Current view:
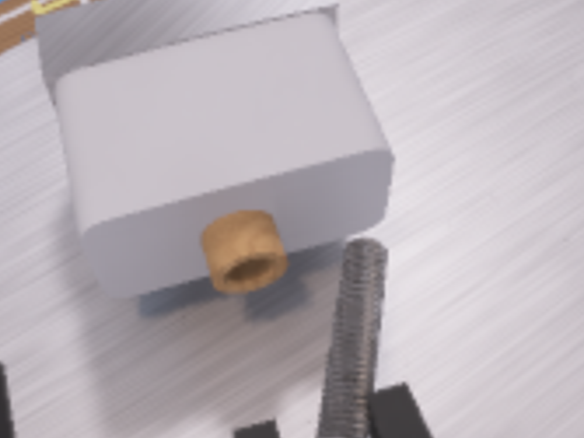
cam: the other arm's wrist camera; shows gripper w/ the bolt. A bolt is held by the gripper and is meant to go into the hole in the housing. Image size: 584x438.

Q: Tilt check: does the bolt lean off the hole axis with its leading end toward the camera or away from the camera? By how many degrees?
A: Away, 20 deg
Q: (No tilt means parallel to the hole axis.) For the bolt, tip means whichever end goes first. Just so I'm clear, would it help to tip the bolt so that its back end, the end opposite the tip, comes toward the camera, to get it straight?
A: No
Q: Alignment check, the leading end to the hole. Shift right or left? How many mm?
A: Left, 30.6 mm
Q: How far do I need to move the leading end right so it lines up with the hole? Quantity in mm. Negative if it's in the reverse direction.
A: -30.6
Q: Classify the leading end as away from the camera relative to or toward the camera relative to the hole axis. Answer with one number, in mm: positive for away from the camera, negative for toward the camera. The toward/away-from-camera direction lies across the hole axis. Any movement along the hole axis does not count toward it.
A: +5.3
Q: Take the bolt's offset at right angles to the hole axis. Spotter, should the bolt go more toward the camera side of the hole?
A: Yes
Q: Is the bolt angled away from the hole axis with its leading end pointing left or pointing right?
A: Right
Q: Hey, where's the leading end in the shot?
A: (366, 251)
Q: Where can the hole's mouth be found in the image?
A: (250, 273)
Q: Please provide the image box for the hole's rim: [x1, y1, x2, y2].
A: [227, 260, 273, 285]
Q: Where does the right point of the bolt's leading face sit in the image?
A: (387, 249)
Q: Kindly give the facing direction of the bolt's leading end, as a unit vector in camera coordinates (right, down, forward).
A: [0.13, -0.72, 0.69]
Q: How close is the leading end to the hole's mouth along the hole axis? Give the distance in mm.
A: 2.8 mm
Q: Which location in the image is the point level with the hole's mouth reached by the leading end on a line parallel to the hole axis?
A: (362, 242)
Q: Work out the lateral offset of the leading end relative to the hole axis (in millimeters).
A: 31.1 mm
